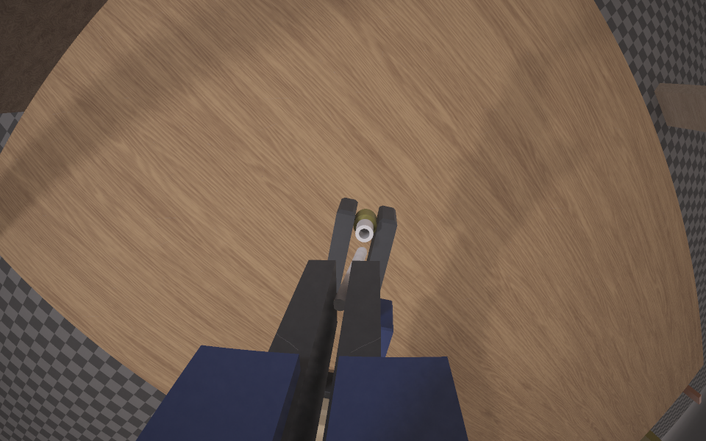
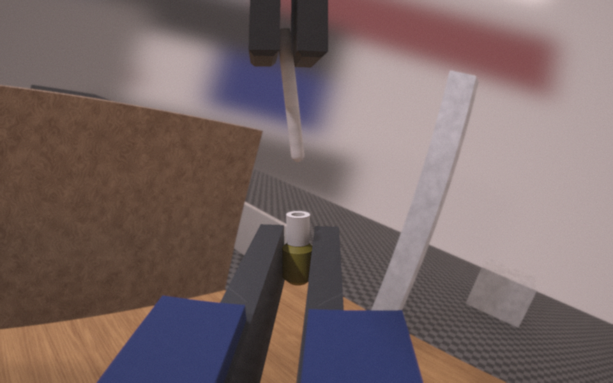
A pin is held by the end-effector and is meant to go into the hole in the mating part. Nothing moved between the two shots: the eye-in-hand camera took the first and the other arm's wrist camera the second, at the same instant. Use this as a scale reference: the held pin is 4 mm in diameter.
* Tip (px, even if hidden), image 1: (362, 250)
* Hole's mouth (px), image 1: (364, 233)
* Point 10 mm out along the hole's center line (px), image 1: (363, 241)
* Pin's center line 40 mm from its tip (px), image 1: (339, 304)
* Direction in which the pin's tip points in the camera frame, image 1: [0.18, -0.31, 0.93]
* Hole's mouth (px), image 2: (298, 214)
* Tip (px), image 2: (298, 161)
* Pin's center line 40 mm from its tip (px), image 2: (283, 31)
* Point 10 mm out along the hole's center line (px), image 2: (298, 183)
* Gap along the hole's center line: 17 mm
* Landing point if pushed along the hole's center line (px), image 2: (298, 215)
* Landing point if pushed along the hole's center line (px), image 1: (364, 236)
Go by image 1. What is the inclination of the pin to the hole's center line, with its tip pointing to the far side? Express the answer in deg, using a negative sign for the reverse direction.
-3
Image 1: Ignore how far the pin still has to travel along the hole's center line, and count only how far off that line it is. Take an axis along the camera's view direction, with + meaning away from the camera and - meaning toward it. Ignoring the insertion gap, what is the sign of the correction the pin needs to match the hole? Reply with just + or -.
-
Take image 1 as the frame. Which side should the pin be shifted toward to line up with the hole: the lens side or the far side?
the lens side
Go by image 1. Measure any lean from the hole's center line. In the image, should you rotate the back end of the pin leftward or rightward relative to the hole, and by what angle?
Rightward, 7°
